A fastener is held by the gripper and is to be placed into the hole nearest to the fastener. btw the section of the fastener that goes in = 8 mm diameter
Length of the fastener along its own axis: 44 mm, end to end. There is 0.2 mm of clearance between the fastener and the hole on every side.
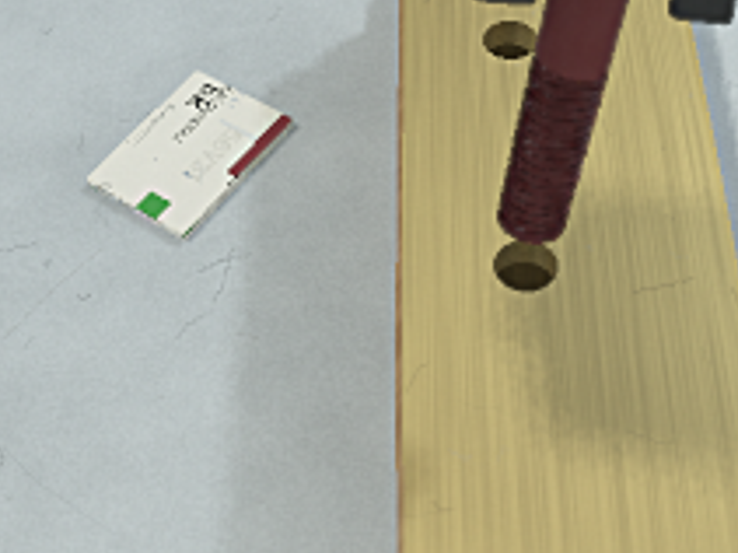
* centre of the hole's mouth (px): (525, 265)
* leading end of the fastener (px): (530, 221)
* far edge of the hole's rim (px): (527, 239)
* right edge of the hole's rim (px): (558, 267)
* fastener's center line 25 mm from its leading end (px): (578, 35)
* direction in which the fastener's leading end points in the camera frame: [-0.18, 0.68, 0.71]
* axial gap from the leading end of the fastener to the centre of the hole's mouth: 23 mm
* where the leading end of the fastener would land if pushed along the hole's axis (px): (522, 334)
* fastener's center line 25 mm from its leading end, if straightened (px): (541, 60)
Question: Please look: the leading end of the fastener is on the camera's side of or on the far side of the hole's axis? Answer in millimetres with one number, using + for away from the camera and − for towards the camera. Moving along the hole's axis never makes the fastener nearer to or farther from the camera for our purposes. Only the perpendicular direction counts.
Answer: -11
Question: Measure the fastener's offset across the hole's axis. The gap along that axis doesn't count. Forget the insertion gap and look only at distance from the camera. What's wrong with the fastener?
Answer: Too close to the camera.
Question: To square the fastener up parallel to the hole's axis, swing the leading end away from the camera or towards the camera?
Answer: away
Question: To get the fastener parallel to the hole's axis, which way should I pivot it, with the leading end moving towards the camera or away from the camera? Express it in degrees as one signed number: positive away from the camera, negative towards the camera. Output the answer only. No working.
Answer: +10
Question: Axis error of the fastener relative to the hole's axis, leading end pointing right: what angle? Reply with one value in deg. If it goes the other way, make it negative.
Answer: -8
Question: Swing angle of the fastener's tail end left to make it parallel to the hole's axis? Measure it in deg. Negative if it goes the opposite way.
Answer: +8
